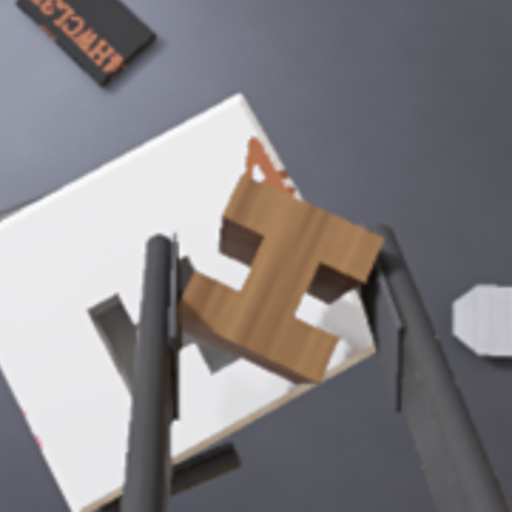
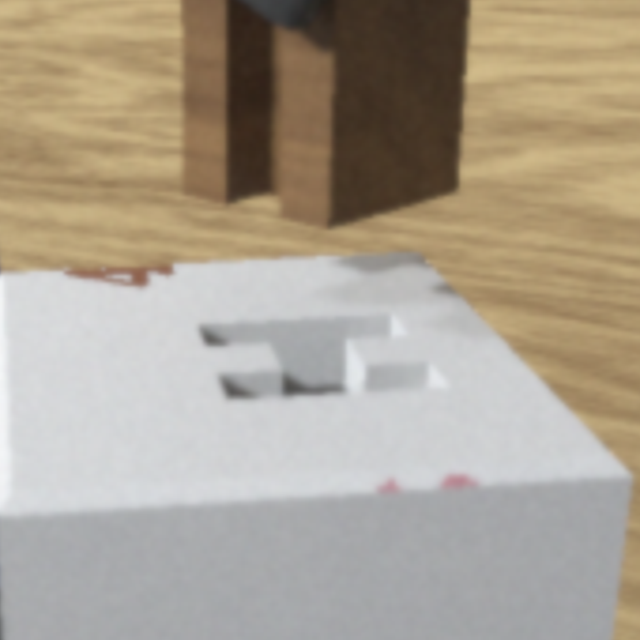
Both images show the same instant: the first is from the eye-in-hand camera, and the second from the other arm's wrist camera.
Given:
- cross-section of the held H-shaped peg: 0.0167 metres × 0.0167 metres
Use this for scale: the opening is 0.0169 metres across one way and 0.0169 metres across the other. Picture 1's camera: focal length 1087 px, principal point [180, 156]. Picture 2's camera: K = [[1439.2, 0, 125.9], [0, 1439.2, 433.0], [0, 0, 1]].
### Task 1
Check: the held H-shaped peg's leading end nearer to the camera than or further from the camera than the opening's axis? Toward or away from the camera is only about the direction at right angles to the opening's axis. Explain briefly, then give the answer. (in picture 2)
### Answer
Leading end at [319, 193], opening at [315, 354]
Gap along the axis ≈ 9.4 mm
Pushed straight in, it lands at [316, 297]
Its miss has a component of 56.7 px further from the camera
Scale that way ≈ 3.96 px/mm
Offset = 56.7 / 3.96 = 14.3 mm
=> Further
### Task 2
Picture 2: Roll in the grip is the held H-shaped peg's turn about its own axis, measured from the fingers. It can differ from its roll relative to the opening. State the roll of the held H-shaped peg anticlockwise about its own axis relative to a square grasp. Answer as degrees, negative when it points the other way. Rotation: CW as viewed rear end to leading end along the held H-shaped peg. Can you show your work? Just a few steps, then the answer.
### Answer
Across its leading end, its midline runs from [250, 178] to [395, 210]
Square in the fingers, that would run from [227, 187] to [416, 200]
So it's rolled about 28° clockwise
=> -28
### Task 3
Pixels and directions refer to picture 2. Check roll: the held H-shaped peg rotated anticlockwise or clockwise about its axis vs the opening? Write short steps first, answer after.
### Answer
Across its leading end, its midline runs from [250, 178] to [395, 210]
Matched to the opening, that would run from [300, 171] to [341, 218]
So it's rolled about 36° anticlockwise
=> Anticlockwise
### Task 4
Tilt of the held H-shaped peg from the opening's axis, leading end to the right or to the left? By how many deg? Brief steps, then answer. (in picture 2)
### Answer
Leading end at [319, 193]
10 mm back along its center line: [323, 76]
If it were straight, that would be at [323, 76]
The difference has a component of 0.0 px to the left
At about 12.05 px/mm, that's 0.0 / 12.05 = 0.0 mm
Its rear end leans asin(0.0 / 10) = 0° that way
=> 0°
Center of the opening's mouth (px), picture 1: [164, 333]
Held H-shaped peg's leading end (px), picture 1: [263, 300]
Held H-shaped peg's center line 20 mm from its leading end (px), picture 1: [272, 287]
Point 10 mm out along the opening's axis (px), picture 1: [161, 330]
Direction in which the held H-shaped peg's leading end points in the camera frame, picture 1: [0.02, 0.21, 0.98]
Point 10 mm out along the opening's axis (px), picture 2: [318, 232]
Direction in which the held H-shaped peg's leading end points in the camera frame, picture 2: [0.03, 0.92, 0.40]
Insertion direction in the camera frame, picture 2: [0.03, 0.91, 0.40]
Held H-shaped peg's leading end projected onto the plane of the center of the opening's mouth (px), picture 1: [260, 305]
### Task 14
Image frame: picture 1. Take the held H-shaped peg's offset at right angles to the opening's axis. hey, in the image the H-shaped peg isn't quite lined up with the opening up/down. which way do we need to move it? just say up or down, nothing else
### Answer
down
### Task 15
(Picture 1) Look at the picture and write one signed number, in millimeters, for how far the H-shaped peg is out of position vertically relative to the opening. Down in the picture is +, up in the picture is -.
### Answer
-4.0 mm
